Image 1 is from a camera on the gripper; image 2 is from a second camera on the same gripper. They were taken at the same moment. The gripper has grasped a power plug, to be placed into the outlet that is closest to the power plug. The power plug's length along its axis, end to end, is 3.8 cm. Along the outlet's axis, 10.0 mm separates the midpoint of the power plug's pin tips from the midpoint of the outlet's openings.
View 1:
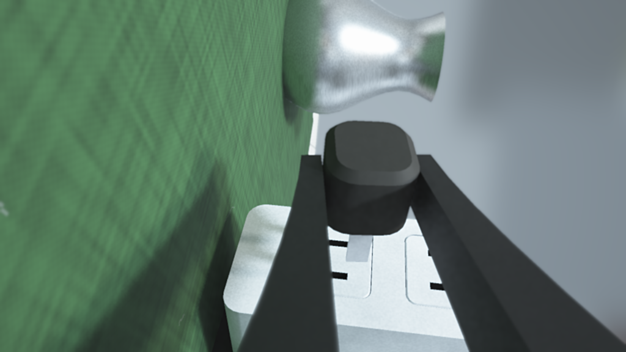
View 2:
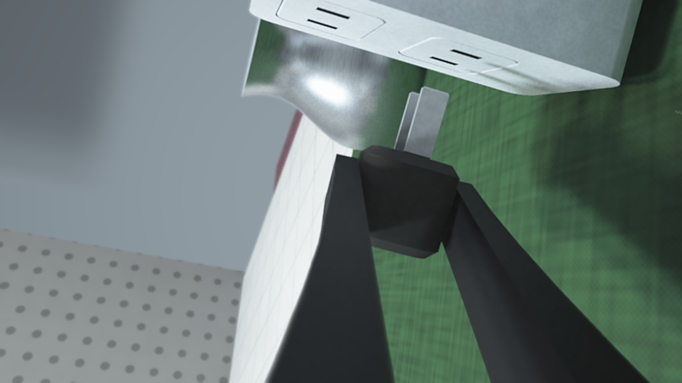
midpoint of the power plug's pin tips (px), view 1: [354, 243]
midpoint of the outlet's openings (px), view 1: [337, 258]
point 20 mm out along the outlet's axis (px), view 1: [341, 215]
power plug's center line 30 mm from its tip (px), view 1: [368, 168]
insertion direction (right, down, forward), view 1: [-0.02, 0.74, 0.68]
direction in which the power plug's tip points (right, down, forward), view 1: [-0.06, 0.74, 0.67]
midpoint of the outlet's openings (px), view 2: [454, 57]
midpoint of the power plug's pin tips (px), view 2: [428, 92]
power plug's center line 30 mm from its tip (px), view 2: [394, 212]
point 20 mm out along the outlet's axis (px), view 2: [434, 137]
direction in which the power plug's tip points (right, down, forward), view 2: [0.27, -0.96, -0.06]
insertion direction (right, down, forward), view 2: [0.23, -0.97, -0.06]
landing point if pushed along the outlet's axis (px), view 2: [439, 51]
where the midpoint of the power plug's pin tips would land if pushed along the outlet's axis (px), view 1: [352, 264]
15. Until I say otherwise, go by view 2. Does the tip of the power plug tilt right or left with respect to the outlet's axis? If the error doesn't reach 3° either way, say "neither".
neither
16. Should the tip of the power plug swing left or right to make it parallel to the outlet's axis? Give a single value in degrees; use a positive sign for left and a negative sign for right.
2
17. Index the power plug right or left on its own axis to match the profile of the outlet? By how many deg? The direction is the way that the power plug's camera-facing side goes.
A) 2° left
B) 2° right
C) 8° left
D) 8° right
D
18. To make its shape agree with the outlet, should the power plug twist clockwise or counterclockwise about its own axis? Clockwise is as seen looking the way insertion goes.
clockwise
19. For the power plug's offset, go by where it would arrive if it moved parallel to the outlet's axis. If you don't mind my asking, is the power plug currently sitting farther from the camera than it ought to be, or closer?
closer
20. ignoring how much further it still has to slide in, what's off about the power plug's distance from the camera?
it's too close
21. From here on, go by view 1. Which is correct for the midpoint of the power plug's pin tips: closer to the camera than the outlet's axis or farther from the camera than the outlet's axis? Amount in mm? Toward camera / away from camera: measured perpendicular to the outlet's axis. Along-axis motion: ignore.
closer, 2 mm
